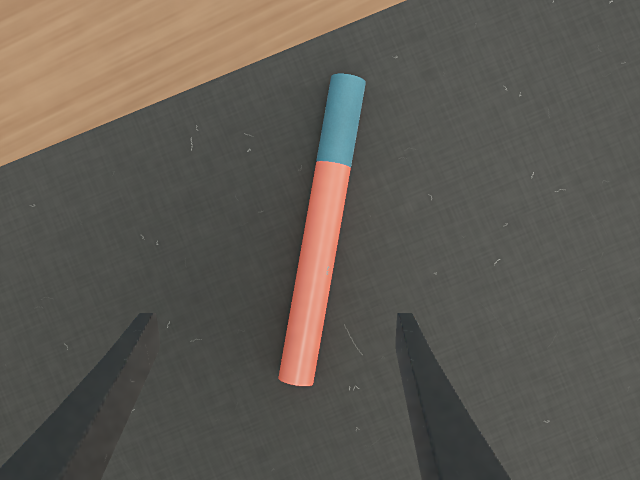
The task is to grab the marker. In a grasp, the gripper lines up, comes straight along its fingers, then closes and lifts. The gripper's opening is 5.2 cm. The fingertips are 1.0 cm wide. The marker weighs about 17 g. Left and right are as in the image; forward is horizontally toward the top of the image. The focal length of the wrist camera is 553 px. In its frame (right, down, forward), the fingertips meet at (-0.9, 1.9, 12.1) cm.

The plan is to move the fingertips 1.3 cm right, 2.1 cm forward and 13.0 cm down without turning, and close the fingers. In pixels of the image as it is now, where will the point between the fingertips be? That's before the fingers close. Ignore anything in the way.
(328, 243)

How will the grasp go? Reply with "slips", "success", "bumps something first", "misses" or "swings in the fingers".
success
